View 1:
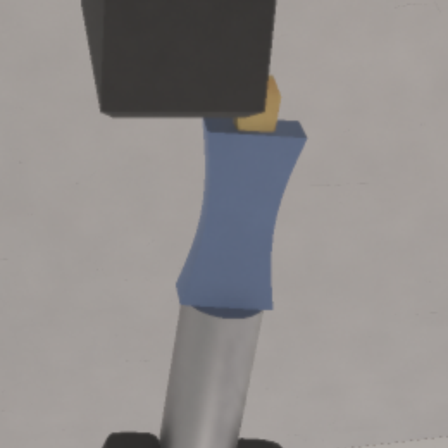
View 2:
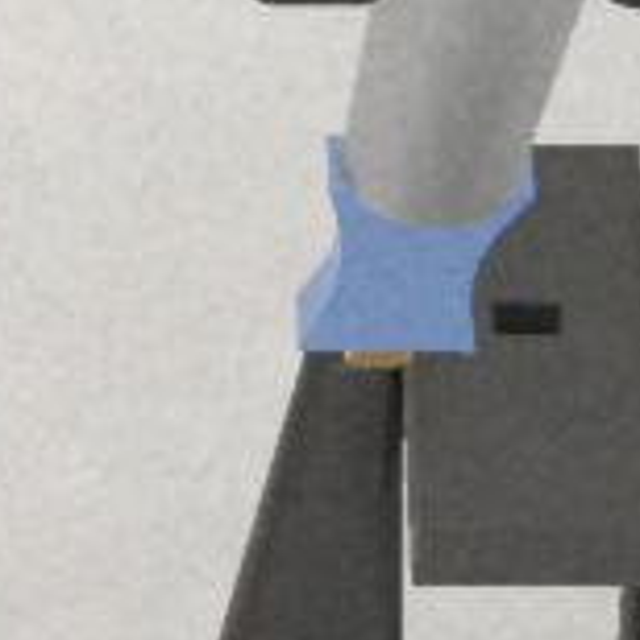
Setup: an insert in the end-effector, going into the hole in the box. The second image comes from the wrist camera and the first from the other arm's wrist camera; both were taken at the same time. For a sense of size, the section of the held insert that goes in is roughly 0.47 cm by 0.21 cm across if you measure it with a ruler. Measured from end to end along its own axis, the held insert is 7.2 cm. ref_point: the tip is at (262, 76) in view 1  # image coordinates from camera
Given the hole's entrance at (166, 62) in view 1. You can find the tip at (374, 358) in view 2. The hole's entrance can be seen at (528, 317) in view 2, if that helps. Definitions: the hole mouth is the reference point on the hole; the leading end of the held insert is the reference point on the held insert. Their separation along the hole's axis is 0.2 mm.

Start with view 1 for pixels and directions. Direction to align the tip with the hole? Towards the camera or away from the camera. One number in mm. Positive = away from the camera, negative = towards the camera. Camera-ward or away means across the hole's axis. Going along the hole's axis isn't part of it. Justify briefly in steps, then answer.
View 1: tip at (262, 76), hole at (166, 62)
View 2: tip at (374, 358), hole at (528, 317)
Let g be the gap along the axis, d the offset away from view 1's camera, and s the offset to the right in view 1
s ≈ 11.2 mm
In view 1 it looks 0.7 mm out along the axis: 0.89 g - 0.45 d + 0.02 s = 0.7
In view 2 it looks -5.5 mm out along the axis: 0.37 g + 0.8 d - 0.46 s = -5.5
Solving: g = 0.3 mm, d = -0.6 mm
=> 0.6

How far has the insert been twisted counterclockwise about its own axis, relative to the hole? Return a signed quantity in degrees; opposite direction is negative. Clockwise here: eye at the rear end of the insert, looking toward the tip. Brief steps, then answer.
Across its tip, its midline runs from (251, 75) to (273, 77)
Matched to the hole, that would run from (251, 75) to (273, 77)
So it's rolled about 0°
=> 0

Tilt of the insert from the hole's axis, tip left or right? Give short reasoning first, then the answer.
Tip at (262, 76)
50 mm back along its center line: (204, 406)
If it were straight, that would be at (229, 408)
The difference has a component of 25.4 px left
At about 7.69 px/mm, that's 25.4 / 7.69 = 3.3 mm
Its rear end leans asin(3.3 / 50) = 4° that way, so its tip points right
=> Right

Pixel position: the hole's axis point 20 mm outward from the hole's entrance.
(157, 204)

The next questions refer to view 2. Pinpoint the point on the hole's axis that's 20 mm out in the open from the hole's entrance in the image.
(556, 201)

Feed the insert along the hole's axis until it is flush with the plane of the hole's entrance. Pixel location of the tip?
(374, 359)

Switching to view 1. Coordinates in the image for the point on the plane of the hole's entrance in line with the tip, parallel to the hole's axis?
(263, 74)

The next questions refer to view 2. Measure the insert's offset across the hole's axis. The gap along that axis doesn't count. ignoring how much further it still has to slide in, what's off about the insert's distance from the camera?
it's too close

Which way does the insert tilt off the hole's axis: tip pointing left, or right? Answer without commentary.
Left
